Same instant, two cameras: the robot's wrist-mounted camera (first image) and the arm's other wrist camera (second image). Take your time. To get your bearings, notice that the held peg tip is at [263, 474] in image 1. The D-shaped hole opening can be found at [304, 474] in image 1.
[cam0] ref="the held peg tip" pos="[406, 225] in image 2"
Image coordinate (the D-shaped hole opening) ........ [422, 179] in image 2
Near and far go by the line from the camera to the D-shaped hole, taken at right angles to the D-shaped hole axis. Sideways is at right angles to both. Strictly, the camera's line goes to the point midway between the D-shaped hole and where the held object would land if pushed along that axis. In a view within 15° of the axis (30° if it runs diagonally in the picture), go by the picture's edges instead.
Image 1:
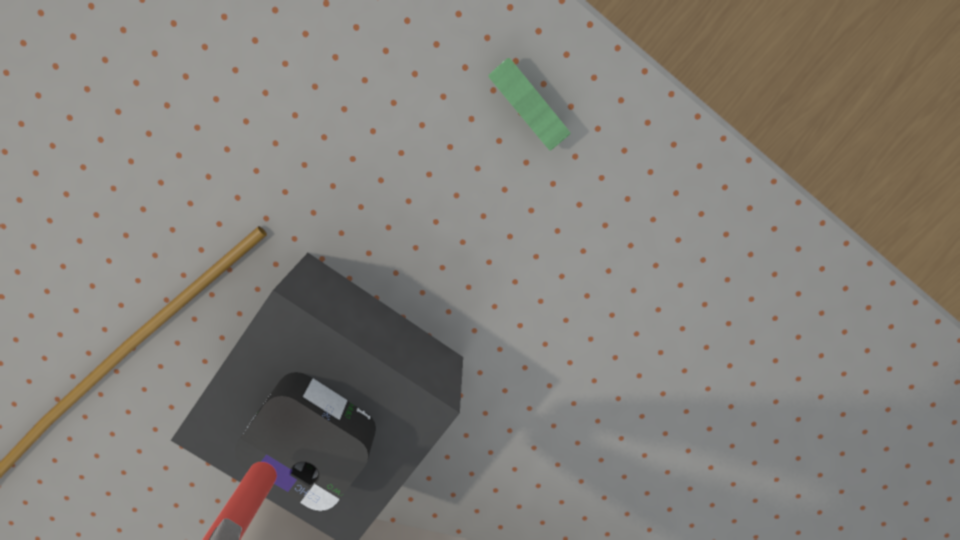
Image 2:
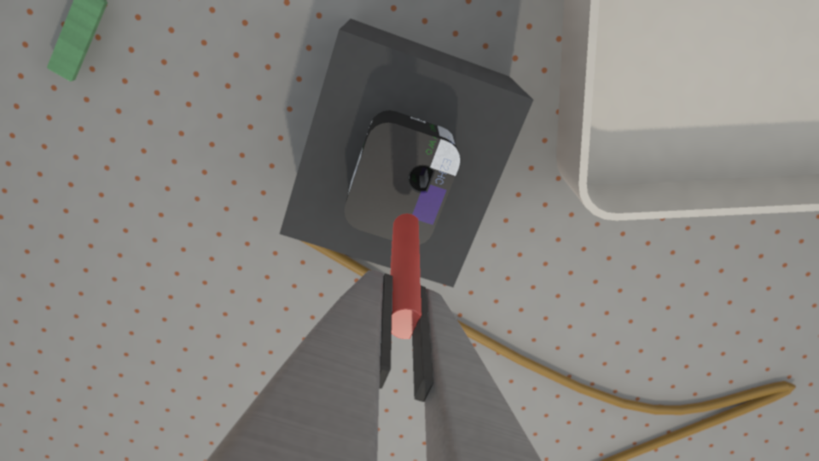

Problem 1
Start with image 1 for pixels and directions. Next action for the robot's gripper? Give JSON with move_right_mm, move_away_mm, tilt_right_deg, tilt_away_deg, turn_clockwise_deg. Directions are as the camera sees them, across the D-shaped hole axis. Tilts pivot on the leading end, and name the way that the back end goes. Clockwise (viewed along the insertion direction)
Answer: {"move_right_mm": 10.0, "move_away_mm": 2.7, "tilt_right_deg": 3, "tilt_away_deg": 0, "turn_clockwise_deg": -2}
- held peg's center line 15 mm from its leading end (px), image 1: [242, 507]
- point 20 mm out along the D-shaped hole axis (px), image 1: [285, 518]
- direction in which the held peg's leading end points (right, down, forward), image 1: [0.04, -0.25, 0.97]
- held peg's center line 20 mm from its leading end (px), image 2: [406, 262]
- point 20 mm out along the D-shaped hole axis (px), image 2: [425, 204]
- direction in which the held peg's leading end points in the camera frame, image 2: [0.00, -0.43, 0.90]
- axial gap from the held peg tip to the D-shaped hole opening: 10.7 mm
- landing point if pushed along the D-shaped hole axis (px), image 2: [406, 211]
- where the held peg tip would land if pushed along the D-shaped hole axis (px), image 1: [274, 452]

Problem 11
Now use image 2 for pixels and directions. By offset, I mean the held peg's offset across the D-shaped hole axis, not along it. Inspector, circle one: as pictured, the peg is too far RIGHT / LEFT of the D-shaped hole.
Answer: Left

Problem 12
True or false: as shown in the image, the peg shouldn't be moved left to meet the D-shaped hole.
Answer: True
